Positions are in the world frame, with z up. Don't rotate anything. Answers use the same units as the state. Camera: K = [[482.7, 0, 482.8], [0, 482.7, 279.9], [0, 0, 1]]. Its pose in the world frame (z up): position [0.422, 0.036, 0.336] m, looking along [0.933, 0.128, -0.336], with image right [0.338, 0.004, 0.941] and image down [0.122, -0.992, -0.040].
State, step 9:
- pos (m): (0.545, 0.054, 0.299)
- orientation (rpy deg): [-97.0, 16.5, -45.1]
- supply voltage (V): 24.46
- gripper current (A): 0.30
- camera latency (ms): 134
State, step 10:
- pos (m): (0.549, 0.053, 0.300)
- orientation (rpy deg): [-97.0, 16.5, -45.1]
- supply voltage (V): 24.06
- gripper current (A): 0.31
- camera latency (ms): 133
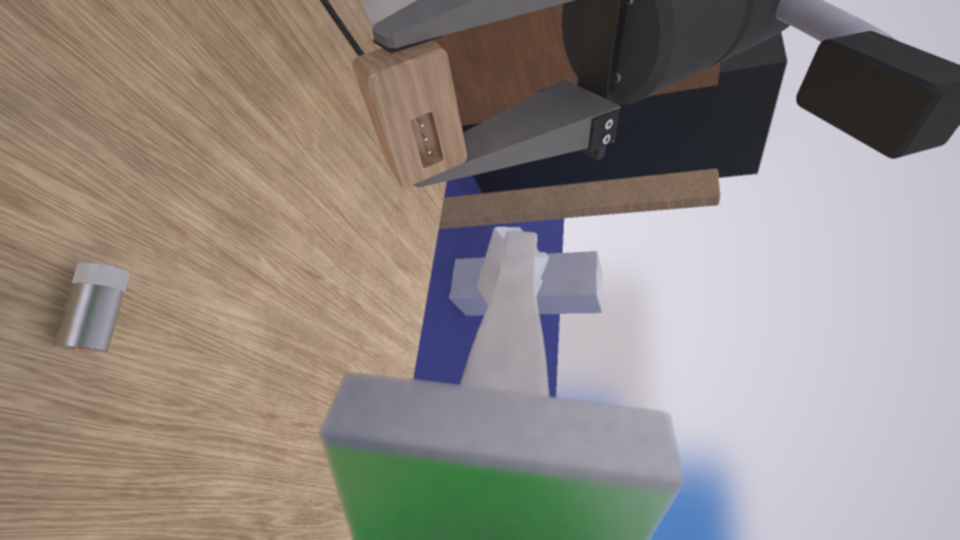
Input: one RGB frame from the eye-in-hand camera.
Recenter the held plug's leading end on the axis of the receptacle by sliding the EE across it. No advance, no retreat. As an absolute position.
(0.552, 0.056, 0.305)

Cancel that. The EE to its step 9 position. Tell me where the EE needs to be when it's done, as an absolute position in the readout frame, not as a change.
(0.545, 0.054, 0.299)
